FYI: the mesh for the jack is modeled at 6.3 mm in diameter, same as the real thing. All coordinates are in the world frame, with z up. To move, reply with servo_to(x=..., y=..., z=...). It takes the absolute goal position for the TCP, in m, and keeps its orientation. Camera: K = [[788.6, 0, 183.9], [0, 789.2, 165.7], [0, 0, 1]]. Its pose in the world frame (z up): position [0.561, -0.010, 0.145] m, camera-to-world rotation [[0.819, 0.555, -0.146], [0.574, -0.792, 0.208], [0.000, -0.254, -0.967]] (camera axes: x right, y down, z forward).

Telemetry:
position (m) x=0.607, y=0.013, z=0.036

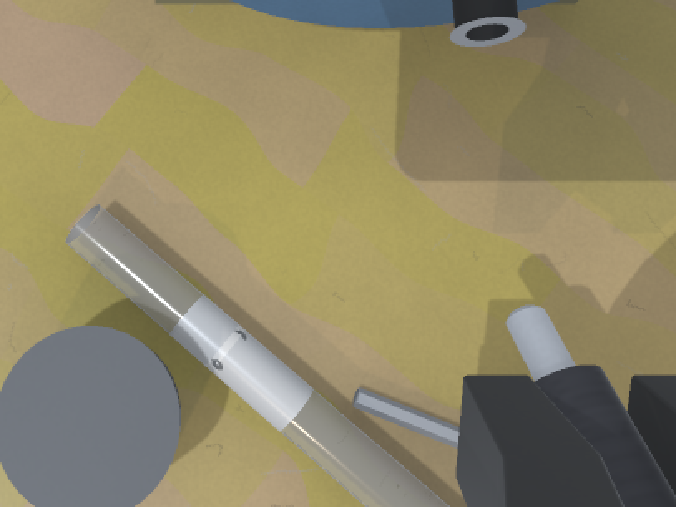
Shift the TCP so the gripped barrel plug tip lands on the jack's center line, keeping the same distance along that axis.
servo_to(x=0.606, y=0.012, z=0.036)
